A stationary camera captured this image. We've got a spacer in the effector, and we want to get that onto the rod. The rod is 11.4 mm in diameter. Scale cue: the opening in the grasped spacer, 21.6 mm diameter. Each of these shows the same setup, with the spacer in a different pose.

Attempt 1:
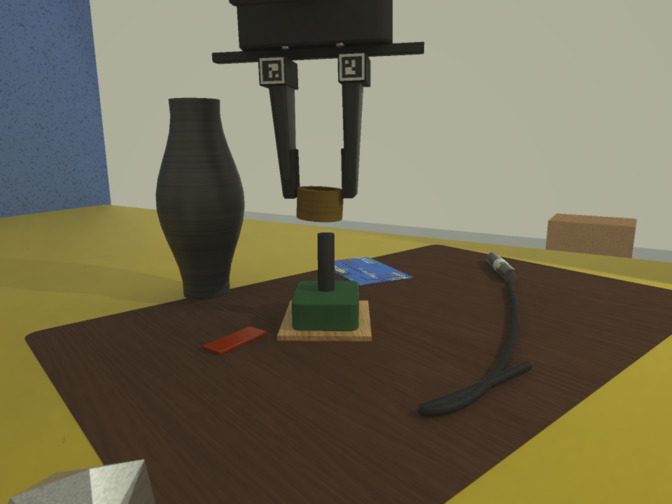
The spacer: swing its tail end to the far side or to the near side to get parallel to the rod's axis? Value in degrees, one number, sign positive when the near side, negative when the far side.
-1

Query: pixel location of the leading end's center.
(319, 218)

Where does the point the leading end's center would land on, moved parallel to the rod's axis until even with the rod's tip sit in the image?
(319, 230)

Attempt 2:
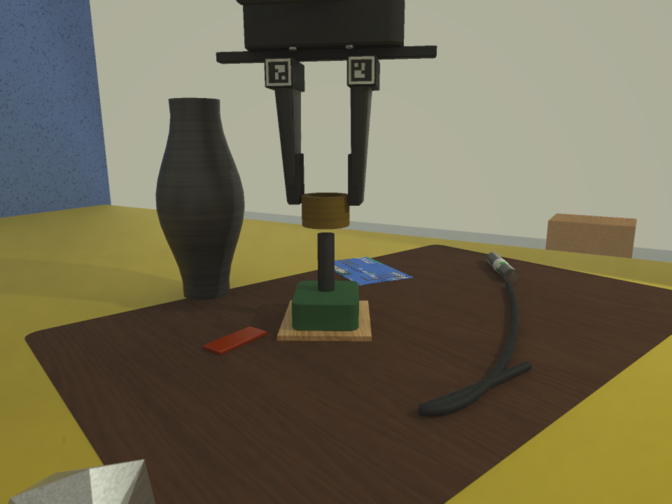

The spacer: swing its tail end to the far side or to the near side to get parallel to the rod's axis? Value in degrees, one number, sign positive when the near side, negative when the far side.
0

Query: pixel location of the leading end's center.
(325, 225)

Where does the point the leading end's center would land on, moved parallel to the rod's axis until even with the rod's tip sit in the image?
(325, 233)

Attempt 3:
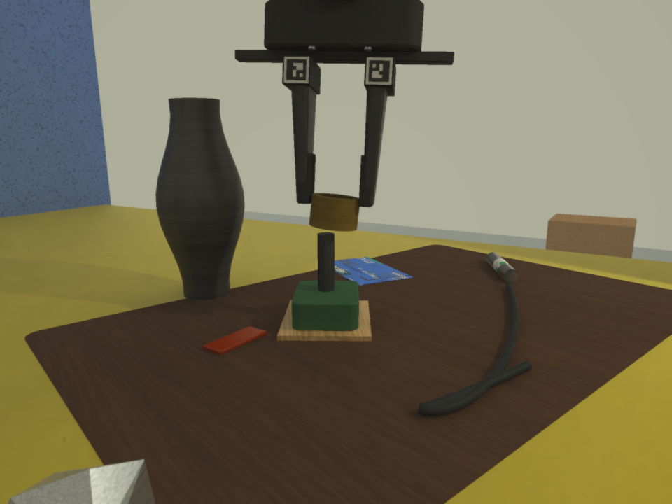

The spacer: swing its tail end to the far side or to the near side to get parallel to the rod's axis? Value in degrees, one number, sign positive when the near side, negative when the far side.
1

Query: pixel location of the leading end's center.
(333, 226)

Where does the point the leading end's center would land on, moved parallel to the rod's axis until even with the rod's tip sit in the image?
(333, 234)

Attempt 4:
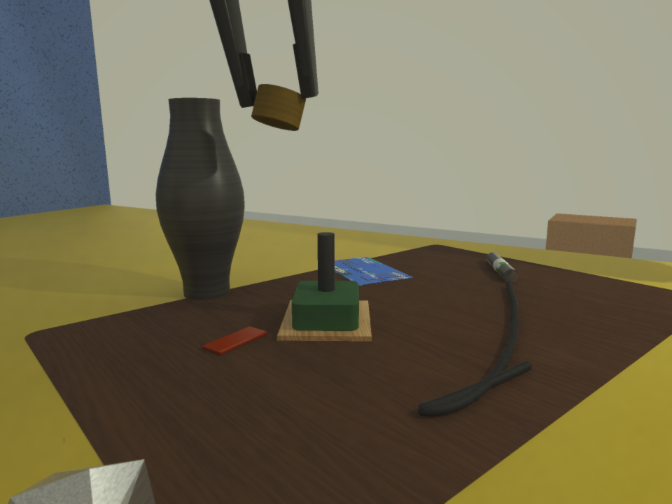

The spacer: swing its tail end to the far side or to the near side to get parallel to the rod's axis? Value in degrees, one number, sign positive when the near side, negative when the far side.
9

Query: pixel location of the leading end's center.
(275, 123)

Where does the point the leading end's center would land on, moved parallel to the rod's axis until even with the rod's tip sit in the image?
(278, 232)

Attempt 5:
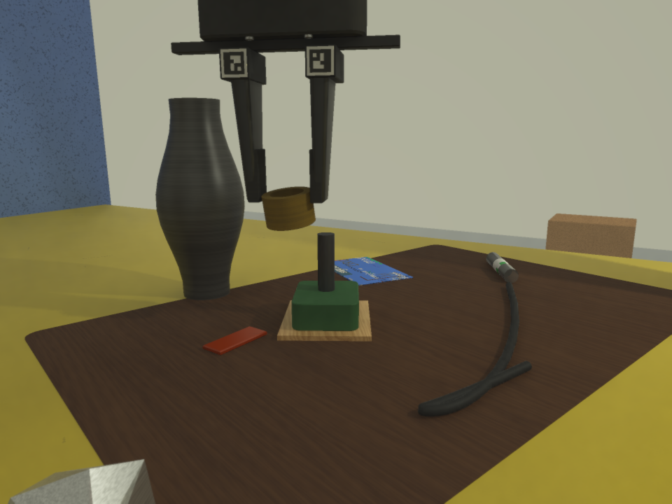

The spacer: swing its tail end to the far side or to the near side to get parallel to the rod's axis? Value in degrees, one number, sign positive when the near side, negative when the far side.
-6

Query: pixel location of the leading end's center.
(291, 223)

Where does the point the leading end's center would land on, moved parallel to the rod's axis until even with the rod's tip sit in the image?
(291, 237)

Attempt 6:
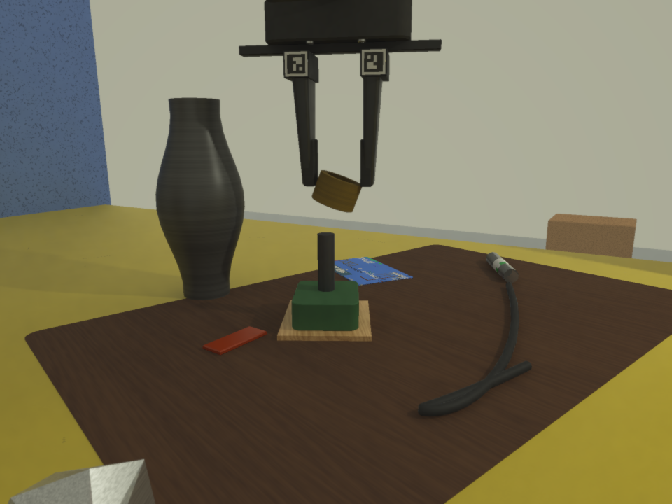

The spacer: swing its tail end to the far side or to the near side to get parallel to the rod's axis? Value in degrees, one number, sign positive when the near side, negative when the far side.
-3

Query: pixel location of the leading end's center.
(332, 204)

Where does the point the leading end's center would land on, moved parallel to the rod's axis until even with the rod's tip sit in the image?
(332, 225)

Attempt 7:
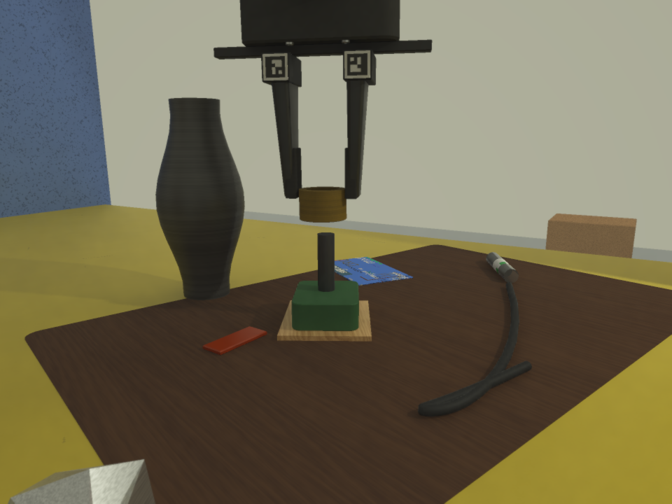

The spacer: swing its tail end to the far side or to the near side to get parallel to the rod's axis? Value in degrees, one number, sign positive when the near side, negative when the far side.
0

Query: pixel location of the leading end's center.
(323, 218)

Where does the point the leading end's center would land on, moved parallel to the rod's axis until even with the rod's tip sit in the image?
(323, 232)

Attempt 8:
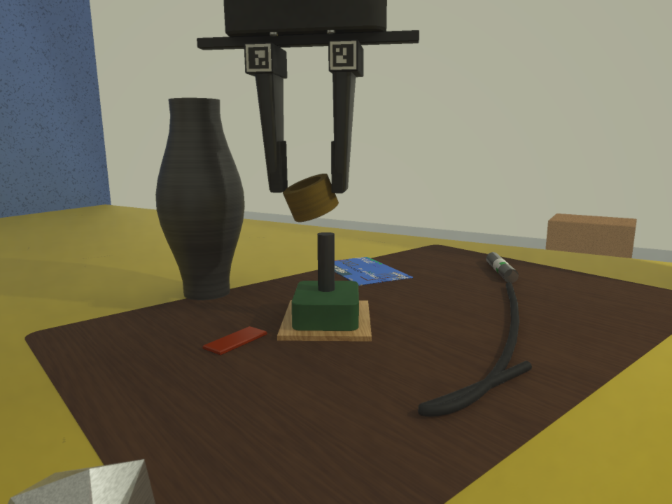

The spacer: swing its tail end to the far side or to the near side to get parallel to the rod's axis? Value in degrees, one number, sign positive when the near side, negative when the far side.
-8

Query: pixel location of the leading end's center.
(316, 211)

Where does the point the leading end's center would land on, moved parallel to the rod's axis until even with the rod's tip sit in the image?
(316, 233)
